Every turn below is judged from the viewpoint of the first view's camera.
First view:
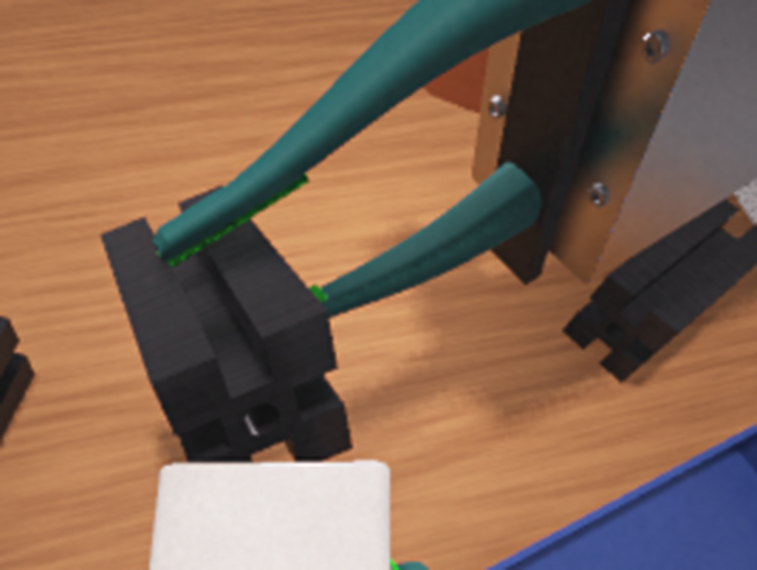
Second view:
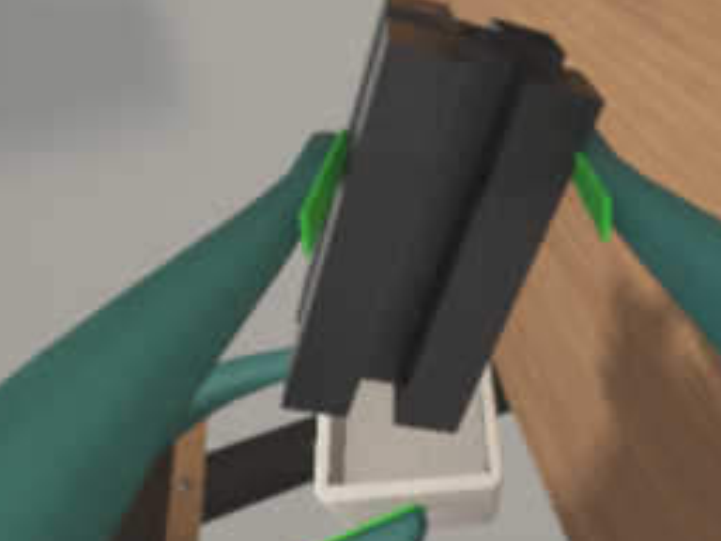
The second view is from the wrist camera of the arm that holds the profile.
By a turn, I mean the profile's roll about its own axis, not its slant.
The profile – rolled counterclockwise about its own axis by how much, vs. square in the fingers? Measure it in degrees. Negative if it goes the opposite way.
-5
